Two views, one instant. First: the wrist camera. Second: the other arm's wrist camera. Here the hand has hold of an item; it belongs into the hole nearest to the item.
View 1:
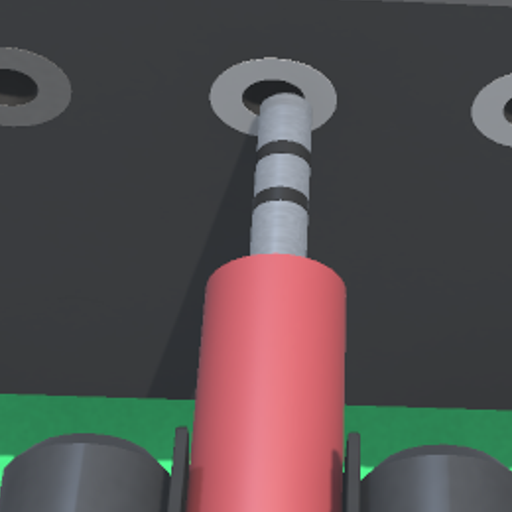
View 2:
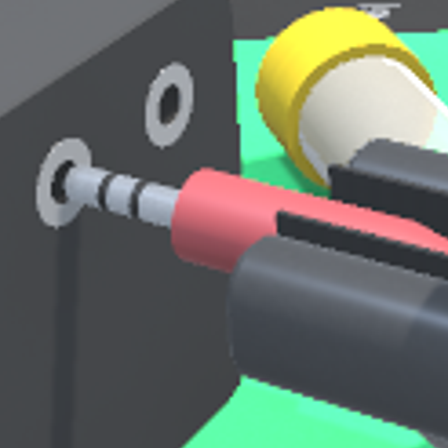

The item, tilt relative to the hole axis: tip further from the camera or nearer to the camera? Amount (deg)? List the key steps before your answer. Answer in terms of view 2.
If it were straight, the item would be seen about 56° from end-on
It's seen about 56° from end-on
Its rear end leans 56 - 56 = 0°
Final answer: 0 deg

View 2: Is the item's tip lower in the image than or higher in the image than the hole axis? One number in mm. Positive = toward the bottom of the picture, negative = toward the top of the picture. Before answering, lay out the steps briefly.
Tip at (71, 181), hole at (64, 182)
Gap along the axis ≈ 0.2 mm
Pushed straight in, it lands at (70, 180)
Its miss has a component of 3.0 px toward the top of the picture
Scale that way ≈ 10.72 px/mm
Offset = 3.0 / 10.72 = 0.3 mm
Final answer: -0.3

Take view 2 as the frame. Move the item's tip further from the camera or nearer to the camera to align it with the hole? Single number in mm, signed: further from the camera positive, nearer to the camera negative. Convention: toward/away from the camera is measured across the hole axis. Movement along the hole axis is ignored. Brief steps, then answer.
View 2: tip at (71, 181), hole at (64, 182)
View 1: tip at (286, 103), hole at (273, 98)
Let g be the gap along the axis, d the offset away from view 2's camera, and s the offset downward in view 2
s ≈ -0.3 mm
In view 2 it looks 0.6 mm out along the axis: 0.83 g + 0.56 d = 0.6
In view 1 it looks 0.9 mm across the axis (right is positive): 0.82 d - 0.57 s = 0.9
Solving: g = 0.1 mm, d = 0.9 mm
Final answer: -0.9
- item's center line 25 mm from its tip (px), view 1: (266, 473)
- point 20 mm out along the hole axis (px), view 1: (255, 381)
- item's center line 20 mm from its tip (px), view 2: (253, 230)
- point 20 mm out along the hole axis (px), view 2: (247, 231)
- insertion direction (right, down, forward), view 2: [-0.85, -0.20, 0.49]
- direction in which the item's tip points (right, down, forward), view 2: [-0.85, -0.20, 0.49]
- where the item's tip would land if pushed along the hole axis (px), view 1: (286, 102)

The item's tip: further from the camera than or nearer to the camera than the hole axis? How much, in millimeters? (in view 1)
further, 0.3 mm
